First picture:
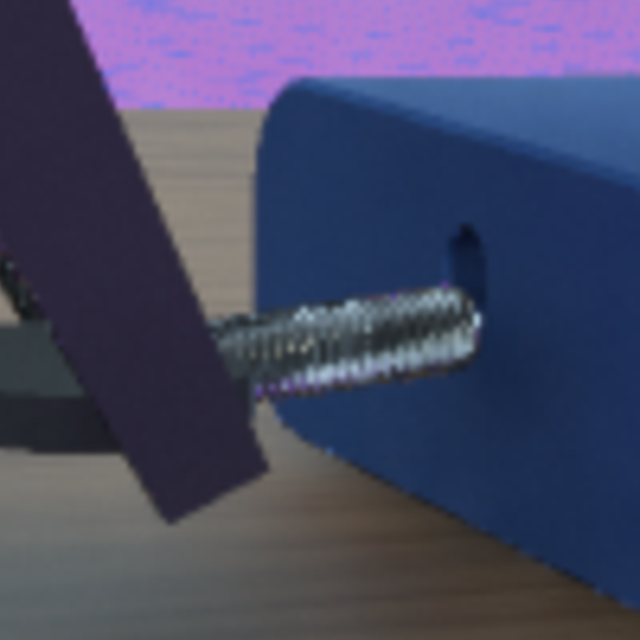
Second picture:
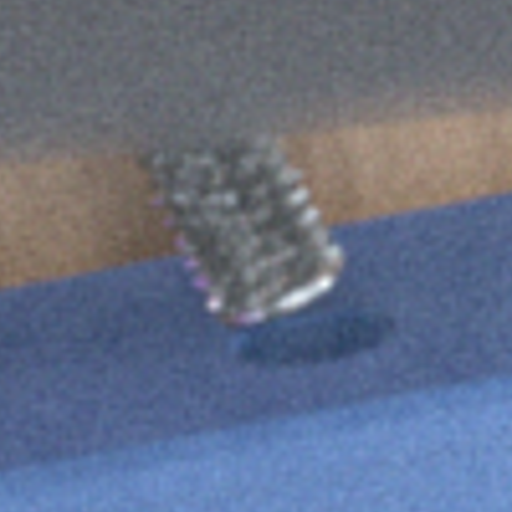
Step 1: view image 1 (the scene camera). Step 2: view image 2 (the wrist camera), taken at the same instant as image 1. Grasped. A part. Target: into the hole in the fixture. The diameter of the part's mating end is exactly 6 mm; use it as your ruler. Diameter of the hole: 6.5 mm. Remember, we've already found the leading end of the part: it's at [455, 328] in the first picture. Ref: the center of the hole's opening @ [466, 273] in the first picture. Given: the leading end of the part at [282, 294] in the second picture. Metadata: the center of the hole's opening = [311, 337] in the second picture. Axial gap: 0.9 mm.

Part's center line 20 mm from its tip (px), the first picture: [216, 363]
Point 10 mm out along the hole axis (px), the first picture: [328, 278]
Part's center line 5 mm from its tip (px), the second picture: [227, 188]
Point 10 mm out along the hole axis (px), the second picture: [266, 95]
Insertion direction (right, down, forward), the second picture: [0.19, 0.98, 0.06]
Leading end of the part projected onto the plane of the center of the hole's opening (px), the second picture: [286, 316]
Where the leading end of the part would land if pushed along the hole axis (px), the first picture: [467, 327]
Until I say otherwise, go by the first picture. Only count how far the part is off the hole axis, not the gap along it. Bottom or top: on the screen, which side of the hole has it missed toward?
bottom
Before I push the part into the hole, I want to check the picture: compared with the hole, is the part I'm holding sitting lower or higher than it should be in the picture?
lower
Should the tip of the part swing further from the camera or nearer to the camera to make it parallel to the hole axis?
Nearer
